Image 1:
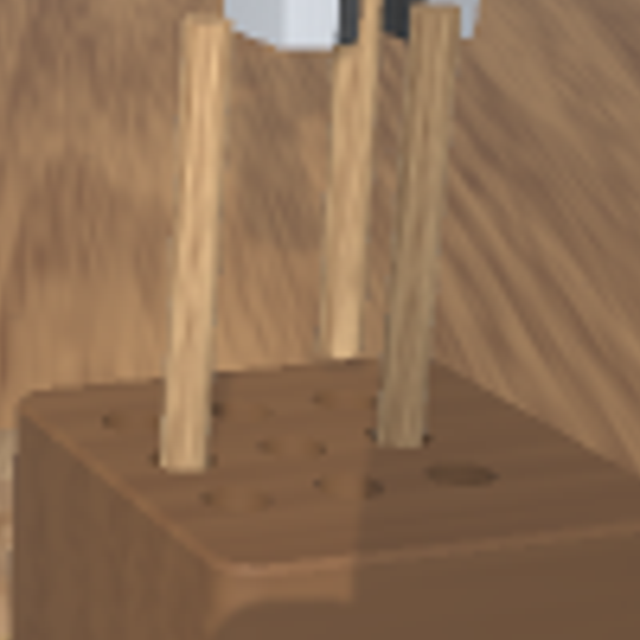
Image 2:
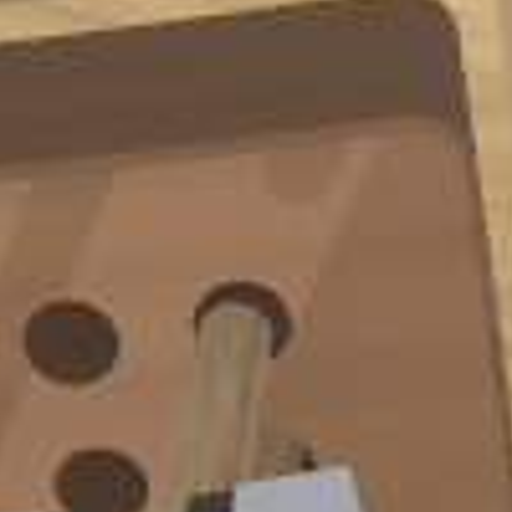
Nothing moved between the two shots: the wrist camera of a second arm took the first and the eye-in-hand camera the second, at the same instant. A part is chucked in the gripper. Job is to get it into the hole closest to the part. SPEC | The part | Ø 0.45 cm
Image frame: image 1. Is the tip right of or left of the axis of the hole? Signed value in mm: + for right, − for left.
-0.7
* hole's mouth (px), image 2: (242, 325)
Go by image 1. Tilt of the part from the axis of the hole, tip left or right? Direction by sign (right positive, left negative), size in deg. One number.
1.4
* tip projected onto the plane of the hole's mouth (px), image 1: (336, 395)
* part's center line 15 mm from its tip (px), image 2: (210, 452)
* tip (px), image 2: (235, 334)
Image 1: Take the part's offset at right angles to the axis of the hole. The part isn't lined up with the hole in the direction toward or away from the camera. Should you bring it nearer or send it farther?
Nearer
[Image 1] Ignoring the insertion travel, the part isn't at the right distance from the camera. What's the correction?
Bring it closer to the camera.
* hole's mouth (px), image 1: (343, 400)
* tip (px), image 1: (340, 350)
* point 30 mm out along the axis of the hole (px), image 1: (367, 100)
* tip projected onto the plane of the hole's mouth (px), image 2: (239, 302)
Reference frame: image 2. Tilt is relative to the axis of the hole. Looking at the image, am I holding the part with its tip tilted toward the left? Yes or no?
No
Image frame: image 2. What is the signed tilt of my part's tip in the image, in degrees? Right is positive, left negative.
1.6°
